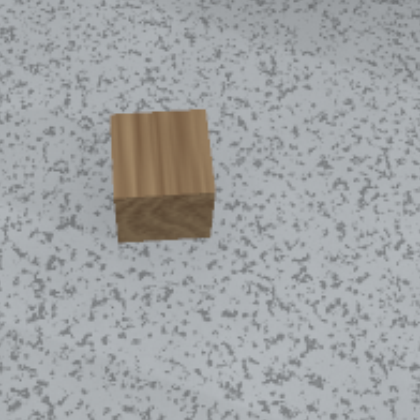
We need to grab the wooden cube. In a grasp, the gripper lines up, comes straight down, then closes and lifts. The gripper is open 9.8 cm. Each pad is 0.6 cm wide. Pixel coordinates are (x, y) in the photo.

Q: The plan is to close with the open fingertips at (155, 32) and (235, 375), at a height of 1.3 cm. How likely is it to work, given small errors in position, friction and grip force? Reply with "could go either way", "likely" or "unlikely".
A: likely
